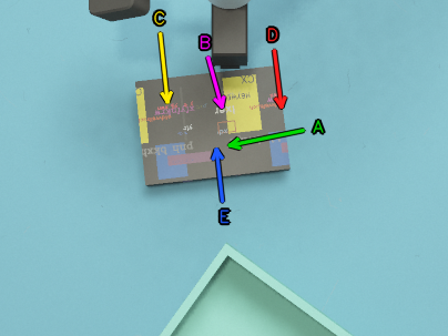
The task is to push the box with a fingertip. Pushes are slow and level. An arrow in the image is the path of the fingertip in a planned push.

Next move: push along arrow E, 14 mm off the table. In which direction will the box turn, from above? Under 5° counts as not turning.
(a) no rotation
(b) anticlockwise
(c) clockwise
a

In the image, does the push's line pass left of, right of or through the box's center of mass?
Through it

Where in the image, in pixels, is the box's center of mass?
(212, 126)

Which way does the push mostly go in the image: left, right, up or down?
up

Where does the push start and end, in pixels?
From (222, 201) to (216, 149)
